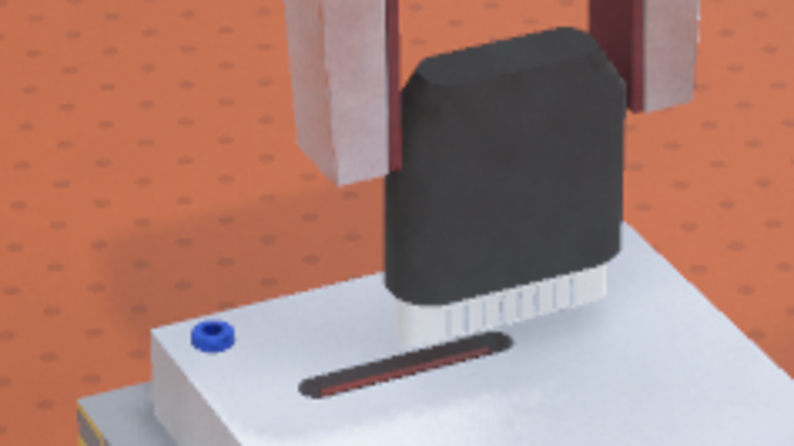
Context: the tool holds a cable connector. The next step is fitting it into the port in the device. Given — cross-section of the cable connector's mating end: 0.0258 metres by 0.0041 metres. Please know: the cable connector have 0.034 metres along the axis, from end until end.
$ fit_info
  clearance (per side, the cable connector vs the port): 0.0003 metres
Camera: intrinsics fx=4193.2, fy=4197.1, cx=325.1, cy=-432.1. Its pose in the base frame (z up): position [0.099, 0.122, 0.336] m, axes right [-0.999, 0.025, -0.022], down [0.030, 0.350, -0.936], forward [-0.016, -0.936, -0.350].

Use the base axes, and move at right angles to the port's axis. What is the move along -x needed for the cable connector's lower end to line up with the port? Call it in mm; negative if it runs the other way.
-11
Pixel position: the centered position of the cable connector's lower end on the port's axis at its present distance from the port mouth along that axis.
(406, 338)
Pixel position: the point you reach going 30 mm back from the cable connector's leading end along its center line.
(506, 83)
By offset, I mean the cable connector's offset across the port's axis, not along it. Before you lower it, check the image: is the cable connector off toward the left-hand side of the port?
No
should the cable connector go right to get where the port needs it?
no
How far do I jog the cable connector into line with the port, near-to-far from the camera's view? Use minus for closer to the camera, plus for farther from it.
-5 mm
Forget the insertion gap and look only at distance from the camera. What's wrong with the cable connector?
Too far from the camera.
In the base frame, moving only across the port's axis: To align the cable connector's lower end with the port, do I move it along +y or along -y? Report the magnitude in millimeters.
+y, 4 mm
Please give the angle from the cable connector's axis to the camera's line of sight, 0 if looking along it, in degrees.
57 degrees
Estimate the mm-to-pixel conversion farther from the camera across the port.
4.7
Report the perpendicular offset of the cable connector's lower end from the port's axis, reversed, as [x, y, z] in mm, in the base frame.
[11.1, 4.3, 0.0]
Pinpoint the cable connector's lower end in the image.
(502, 315)
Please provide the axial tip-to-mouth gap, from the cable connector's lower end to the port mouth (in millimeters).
3 mm
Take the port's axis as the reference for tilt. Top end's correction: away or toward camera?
away
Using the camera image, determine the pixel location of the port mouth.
(406, 364)
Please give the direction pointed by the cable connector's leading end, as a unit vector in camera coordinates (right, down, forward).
[0.00, 0.92, 0.39]
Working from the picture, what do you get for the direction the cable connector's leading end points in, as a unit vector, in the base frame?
[0.02, -0.04, -1.00]
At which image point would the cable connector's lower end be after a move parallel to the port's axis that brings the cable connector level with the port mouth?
(502, 341)
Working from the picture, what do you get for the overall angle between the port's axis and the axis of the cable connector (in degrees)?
3 degrees
